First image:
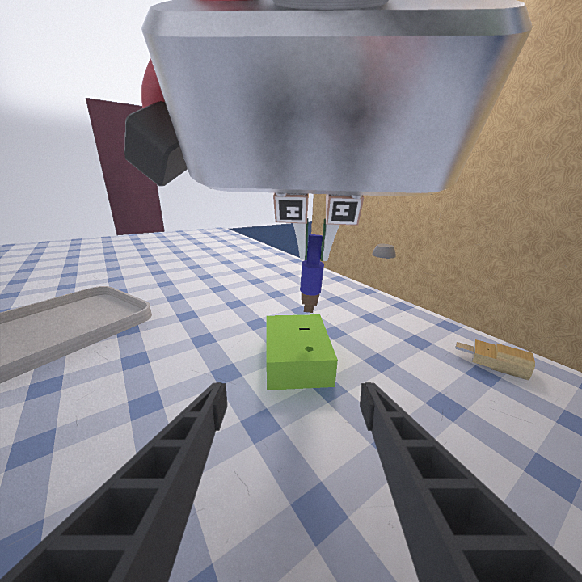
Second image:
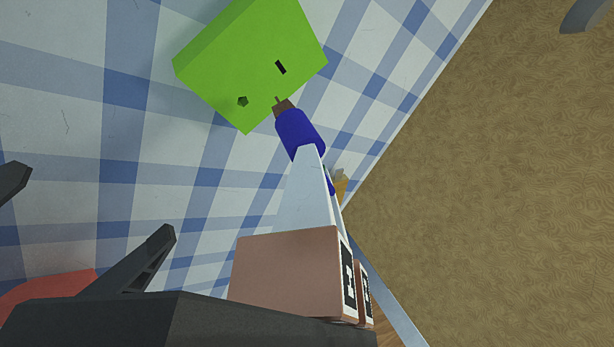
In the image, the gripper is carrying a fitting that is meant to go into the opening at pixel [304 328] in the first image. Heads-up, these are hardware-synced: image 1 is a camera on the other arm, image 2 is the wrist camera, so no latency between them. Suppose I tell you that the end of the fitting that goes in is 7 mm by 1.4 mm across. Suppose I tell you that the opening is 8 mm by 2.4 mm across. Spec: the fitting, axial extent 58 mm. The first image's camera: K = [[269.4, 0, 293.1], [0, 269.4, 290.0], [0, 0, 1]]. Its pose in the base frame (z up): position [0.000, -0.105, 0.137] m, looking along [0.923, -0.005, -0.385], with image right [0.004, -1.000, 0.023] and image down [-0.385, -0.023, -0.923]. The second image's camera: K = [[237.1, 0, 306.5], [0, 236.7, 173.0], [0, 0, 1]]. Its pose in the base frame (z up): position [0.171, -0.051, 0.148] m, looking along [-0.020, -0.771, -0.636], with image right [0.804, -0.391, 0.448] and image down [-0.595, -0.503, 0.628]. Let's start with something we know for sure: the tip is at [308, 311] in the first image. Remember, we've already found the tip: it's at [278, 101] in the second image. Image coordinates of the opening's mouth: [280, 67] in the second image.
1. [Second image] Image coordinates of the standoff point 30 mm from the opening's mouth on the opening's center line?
[305, 89]
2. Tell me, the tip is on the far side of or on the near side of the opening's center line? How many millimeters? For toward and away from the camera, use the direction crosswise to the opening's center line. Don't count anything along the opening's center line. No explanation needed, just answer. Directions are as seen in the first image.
near side, 12.8 mm
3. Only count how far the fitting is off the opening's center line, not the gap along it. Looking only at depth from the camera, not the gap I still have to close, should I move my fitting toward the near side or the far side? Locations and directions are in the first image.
Toward the far side.
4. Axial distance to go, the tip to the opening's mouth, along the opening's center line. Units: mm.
22.3 mm
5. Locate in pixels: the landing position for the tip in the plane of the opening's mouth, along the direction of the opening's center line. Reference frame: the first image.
[307, 337]
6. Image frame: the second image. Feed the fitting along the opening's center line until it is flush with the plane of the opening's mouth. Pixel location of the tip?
[263, 84]
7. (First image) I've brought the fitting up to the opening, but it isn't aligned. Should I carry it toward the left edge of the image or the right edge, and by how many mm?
The left edge, 2.5 mm
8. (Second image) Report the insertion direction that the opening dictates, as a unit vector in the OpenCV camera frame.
[-0.45, -0.63, 0.64]
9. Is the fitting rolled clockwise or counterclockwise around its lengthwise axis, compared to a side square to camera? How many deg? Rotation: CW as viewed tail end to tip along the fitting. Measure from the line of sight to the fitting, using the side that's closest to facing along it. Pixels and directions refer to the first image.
Unclear from this view: probably between 31° clockwise and 19° counterclockwise. I'd look again from closer, or from another side.
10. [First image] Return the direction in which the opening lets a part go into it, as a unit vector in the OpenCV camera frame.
[-0.02, 0.92, 0.38]
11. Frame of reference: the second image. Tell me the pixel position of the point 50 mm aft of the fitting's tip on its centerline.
[320, 173]
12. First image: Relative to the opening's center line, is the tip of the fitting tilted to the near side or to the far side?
far side
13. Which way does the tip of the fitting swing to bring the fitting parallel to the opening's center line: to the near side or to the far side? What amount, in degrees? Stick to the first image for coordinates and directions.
near side, 6°
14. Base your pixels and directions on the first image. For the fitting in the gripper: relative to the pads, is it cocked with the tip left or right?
left
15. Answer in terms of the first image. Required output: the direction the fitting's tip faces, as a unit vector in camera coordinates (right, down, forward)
[-0.06, 0.88, 0.48]
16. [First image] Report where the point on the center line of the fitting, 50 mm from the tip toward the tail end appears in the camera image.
[314, 247]
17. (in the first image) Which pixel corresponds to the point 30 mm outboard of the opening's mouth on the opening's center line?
[305, 295]
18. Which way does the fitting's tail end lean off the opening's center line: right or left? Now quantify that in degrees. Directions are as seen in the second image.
left, 4°
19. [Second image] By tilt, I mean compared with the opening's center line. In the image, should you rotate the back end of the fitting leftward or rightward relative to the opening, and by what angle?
Rightward, 4°
